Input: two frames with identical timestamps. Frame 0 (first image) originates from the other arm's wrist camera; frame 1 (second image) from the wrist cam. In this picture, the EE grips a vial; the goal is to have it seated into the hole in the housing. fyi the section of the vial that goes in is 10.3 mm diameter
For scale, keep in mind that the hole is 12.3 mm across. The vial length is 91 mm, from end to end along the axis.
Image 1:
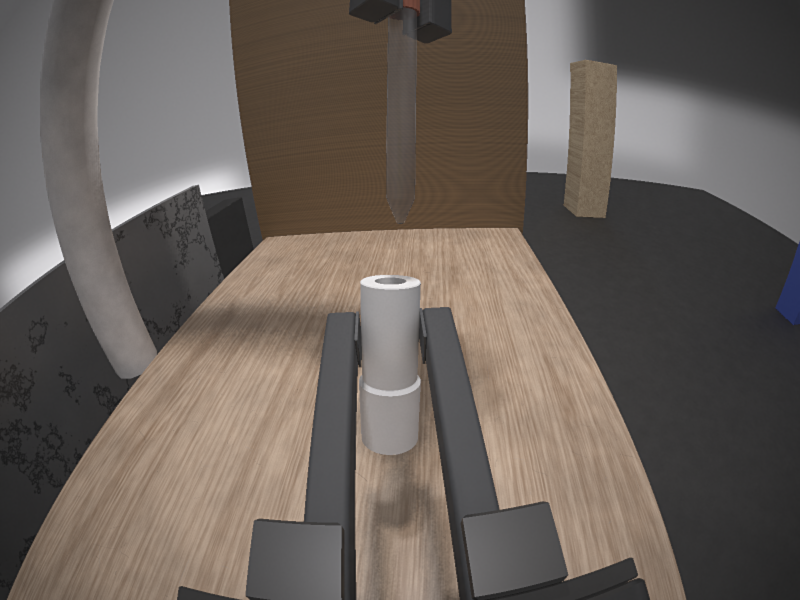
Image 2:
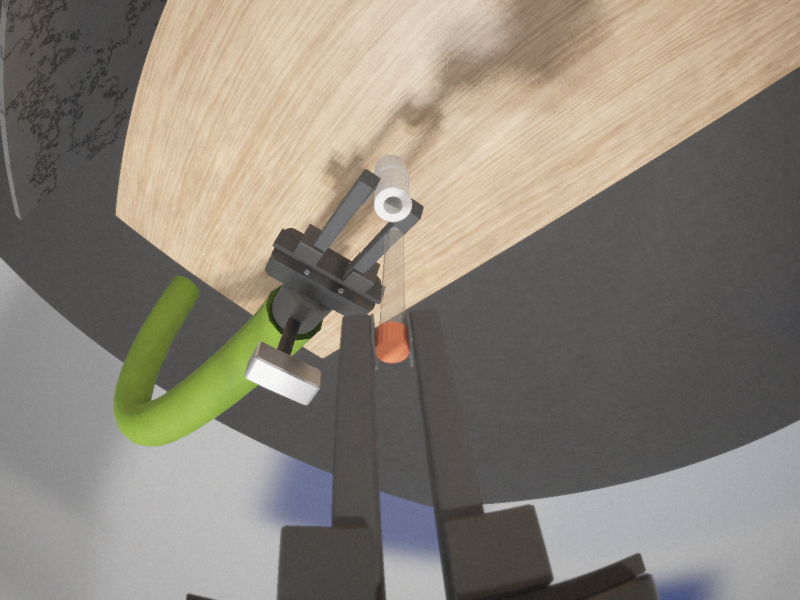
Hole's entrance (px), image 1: [390, 280]
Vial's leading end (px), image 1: [400, 223]
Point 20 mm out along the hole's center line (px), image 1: [391, 228]
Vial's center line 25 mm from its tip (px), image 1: [401, 154]
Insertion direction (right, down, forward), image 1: [-0.02, 0.96, 0.27]
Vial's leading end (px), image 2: [394, 229]
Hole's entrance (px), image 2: [393, 205]
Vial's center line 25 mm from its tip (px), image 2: [394, 253]
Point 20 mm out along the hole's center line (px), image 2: [394, 219]
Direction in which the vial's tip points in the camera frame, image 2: [-0.01, -0.65, 0.76]
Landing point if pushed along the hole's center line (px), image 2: [393, 213]
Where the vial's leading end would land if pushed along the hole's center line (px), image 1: [399, 283]
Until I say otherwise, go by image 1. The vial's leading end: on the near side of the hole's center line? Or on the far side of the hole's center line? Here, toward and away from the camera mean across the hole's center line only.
Near side
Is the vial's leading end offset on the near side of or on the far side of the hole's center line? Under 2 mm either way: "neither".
Near side
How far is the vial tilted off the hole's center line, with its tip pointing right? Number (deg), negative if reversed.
1
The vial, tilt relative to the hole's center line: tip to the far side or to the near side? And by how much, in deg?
3° to the far side
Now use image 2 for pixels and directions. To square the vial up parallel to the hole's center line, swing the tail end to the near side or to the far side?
Near side
